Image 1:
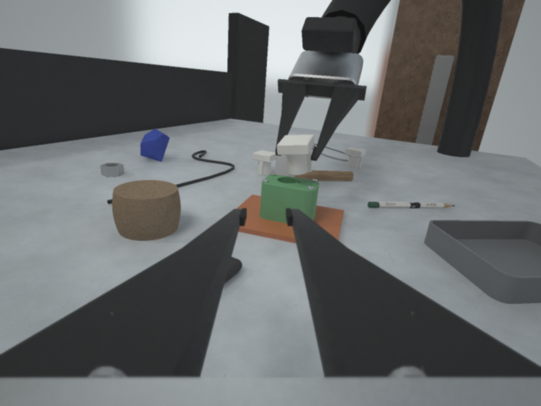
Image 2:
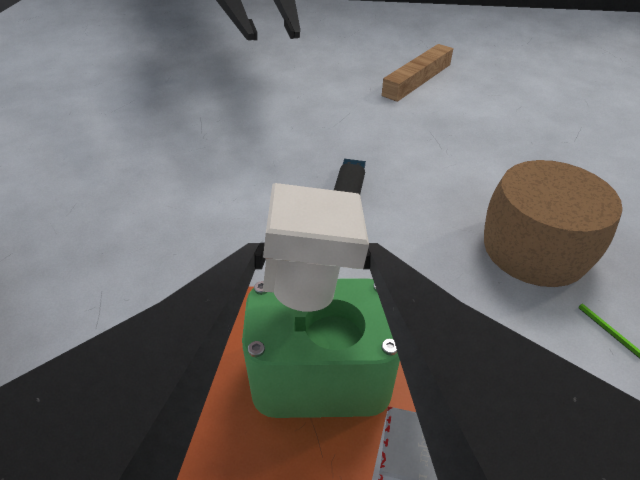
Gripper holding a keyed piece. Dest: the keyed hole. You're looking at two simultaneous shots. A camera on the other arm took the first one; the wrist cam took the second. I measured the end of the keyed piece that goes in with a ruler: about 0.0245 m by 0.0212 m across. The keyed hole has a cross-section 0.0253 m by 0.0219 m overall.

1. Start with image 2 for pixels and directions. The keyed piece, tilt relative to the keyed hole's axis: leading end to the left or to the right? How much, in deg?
8° left

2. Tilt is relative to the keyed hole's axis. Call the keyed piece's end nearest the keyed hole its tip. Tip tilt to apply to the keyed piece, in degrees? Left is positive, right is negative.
-8°

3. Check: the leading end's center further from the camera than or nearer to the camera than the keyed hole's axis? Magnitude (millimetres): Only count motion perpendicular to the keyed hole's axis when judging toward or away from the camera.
4.1 mm further

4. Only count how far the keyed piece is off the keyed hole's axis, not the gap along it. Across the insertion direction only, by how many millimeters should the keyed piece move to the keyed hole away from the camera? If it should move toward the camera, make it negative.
-4.1 mm

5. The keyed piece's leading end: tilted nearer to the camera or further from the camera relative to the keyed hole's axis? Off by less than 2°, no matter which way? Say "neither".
nearer

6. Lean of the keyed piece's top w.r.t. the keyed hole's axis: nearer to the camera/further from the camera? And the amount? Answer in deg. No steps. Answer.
10° further

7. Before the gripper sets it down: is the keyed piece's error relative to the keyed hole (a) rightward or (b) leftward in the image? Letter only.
b
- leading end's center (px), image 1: [298, 171]
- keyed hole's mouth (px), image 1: [287, 180]
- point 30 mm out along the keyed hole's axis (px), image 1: [290, 151]
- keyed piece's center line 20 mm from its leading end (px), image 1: [296, 152]
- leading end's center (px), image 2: [303, 291]
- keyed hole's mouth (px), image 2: [334, 323]
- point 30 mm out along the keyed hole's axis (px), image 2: [337, 266]
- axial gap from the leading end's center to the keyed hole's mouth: 12.6 mm
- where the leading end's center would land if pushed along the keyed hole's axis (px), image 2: [304, 313]
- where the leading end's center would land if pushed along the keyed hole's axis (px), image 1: [296, 183]

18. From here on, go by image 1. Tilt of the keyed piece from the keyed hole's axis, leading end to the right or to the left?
right

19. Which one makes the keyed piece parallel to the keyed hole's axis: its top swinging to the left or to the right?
right
